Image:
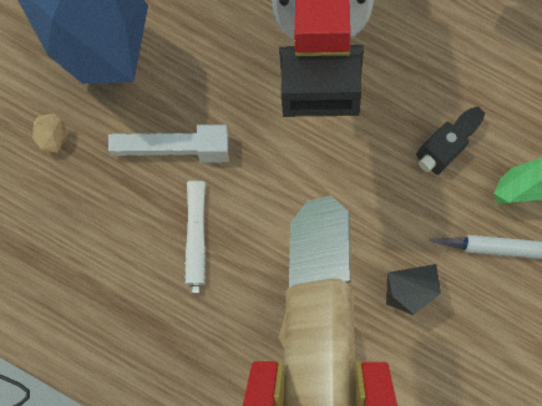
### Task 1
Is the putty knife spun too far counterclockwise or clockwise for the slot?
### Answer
Counterclockwise
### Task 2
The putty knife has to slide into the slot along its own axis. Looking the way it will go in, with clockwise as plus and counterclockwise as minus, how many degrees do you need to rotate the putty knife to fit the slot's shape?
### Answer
+22°
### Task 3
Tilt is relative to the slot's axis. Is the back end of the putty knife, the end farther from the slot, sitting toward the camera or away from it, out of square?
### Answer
Away from it
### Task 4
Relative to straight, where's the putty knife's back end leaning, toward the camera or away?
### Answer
It's leaning away from the camera.
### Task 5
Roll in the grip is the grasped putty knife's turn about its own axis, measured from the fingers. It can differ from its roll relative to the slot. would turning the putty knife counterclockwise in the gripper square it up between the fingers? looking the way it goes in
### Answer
no
